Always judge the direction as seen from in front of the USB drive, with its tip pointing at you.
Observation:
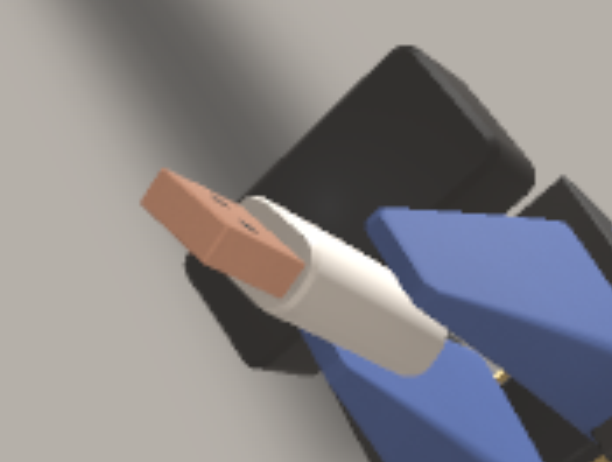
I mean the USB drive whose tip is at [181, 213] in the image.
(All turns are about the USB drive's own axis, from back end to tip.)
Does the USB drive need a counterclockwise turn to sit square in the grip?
No

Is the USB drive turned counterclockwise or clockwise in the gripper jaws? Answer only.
Counterclockwise
